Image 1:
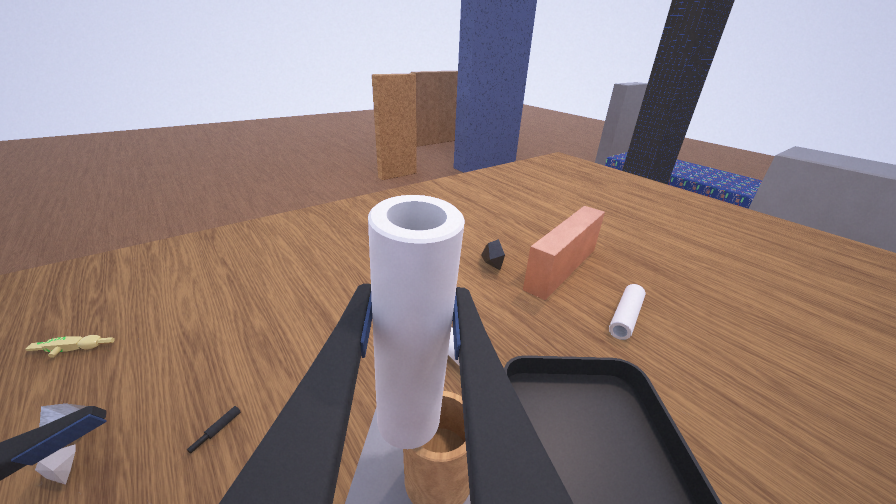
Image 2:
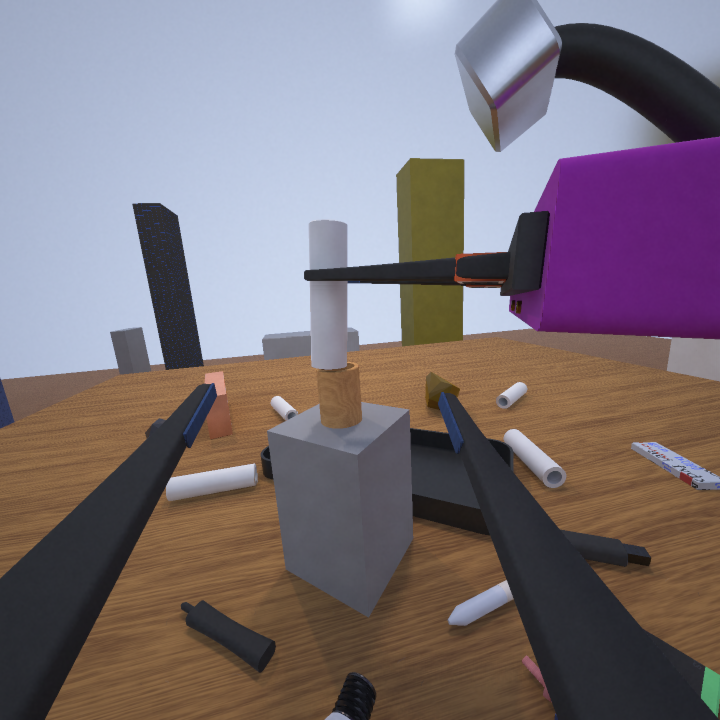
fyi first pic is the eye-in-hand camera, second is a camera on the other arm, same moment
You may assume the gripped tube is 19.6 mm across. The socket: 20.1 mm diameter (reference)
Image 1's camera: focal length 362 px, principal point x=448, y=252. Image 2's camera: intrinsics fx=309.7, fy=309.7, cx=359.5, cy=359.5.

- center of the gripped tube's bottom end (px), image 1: x=408, y=417
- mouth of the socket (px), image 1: x=440, y=422
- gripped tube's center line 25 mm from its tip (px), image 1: x=410, y=367
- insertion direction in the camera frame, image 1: [-0.04, 0.86, 0.51]
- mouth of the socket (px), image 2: x=337, y=366
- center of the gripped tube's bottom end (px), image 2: x=329, y=365
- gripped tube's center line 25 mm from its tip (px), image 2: x=328, y=319
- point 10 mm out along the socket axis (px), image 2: x=336, y=349
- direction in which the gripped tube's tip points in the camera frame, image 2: [-0.01, 0.98, 0.20]
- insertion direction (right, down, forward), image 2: [0.06, 0.97, 0.21]
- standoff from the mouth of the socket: 3 mm
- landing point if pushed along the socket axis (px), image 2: x=329, y=371
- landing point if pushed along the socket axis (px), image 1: x=408, y=424
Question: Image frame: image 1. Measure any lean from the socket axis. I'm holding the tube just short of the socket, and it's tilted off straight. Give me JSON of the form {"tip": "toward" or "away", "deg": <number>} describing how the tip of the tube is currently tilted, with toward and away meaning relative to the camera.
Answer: {"tip": "away", "deg": 3}
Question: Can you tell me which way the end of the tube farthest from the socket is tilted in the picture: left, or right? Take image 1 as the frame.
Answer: Right
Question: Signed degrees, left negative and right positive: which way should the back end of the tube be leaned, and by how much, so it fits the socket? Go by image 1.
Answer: -3°
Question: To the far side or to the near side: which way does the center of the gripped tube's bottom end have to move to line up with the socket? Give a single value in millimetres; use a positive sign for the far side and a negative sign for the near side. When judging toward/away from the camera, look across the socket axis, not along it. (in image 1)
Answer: 0
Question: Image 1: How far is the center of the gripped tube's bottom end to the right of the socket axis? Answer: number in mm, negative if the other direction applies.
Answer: -10
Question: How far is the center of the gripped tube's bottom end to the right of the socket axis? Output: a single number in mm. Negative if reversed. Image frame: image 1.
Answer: -10
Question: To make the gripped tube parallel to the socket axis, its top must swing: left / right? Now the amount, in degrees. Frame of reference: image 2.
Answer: 4° left
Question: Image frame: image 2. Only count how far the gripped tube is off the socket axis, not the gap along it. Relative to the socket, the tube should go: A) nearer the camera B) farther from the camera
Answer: B
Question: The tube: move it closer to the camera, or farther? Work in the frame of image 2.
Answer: Farther
